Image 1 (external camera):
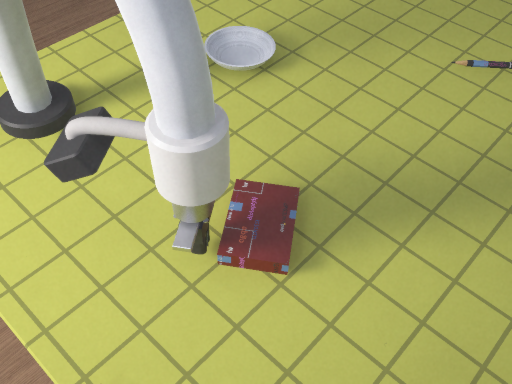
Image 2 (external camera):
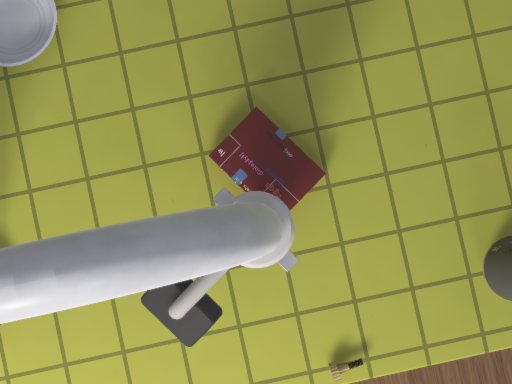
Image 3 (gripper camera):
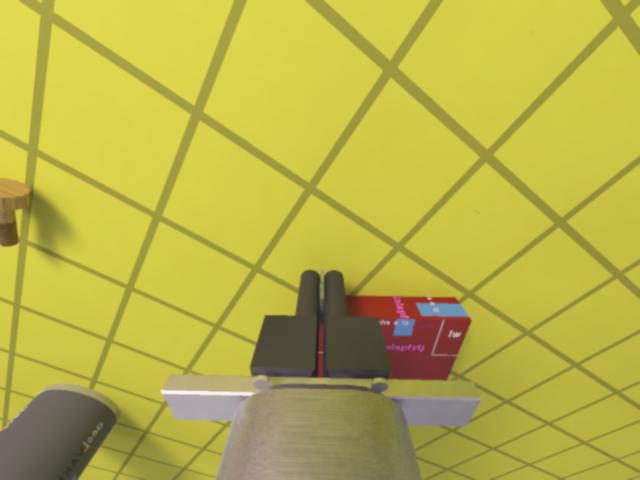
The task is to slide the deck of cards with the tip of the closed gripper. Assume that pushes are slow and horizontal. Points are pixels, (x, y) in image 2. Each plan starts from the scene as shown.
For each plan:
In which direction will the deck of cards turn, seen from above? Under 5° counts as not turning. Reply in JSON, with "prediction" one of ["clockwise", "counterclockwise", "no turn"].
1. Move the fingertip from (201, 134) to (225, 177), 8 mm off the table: {"prediction": "counterclockwise"}
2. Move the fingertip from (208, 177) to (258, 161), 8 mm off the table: {"prediction": "clockwise"}
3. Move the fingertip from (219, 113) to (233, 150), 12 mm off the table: {"prediction": "counterclockwise"}
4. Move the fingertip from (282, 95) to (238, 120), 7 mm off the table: {"prediction": "counterclockwise"}
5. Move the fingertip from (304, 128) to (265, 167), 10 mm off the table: {"prediction": "no turn"}
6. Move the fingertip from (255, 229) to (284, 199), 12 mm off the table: {"prediction": "counterclockwise"}
